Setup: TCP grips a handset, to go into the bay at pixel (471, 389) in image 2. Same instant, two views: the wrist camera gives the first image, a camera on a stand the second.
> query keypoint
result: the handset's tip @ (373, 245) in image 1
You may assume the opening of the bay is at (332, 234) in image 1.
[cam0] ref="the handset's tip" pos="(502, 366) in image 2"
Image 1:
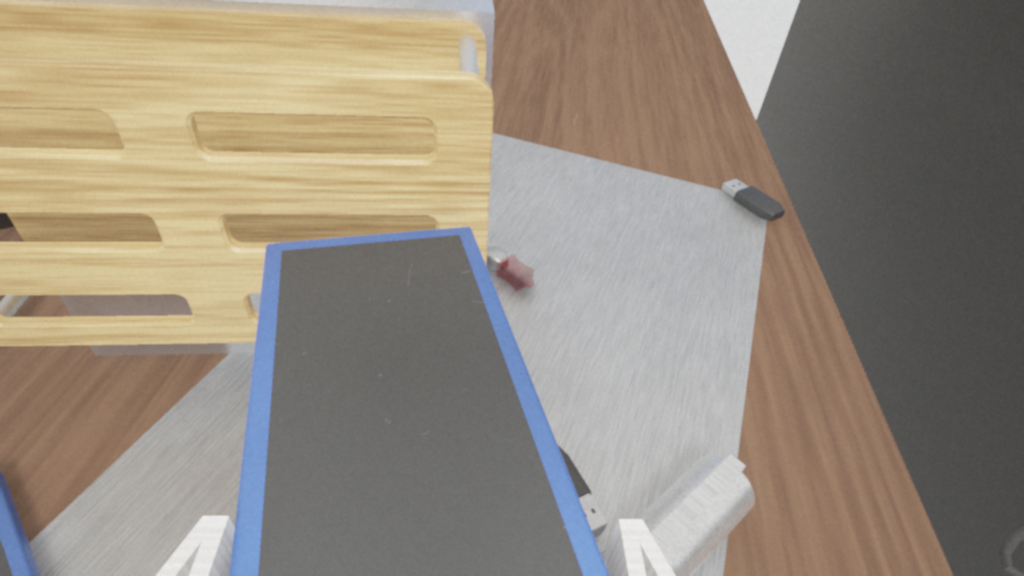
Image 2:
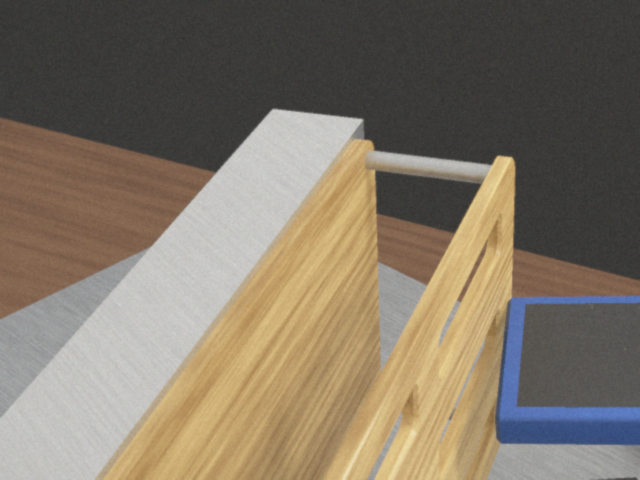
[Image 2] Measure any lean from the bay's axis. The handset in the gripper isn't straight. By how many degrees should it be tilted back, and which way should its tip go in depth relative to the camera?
5.5°, tip away from the camera
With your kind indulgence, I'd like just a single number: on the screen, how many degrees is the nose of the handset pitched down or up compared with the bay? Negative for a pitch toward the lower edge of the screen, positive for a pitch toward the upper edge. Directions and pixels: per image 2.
-9.6°
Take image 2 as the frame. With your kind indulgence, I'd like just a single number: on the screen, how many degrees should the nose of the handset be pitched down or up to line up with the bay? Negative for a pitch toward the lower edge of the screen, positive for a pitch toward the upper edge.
+9.6°
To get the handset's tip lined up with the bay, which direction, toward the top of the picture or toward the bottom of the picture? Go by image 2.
Down
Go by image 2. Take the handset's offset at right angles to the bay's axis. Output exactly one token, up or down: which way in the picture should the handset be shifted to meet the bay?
down
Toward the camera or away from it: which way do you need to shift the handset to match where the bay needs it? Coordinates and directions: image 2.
Toward
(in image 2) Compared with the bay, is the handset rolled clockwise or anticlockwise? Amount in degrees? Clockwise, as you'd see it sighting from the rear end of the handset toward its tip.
0.5 degrees clockwise
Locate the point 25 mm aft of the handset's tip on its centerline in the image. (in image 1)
(381, 301)
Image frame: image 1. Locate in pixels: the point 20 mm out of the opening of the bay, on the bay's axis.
(320, 281)
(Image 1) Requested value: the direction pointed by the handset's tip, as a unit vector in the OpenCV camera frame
[-0.26, -0.60, 0.76]
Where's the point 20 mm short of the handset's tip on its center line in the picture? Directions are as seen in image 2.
(582, 366)
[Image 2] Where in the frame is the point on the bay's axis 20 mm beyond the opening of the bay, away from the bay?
(551, 402)
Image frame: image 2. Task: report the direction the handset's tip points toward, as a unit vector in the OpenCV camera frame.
[-0.98, 0.02, 0.21]
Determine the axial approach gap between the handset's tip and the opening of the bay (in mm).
5
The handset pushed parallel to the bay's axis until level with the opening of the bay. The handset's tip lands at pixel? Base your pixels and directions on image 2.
(483, 363)
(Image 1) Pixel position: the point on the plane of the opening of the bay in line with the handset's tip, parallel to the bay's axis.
(375, 234)
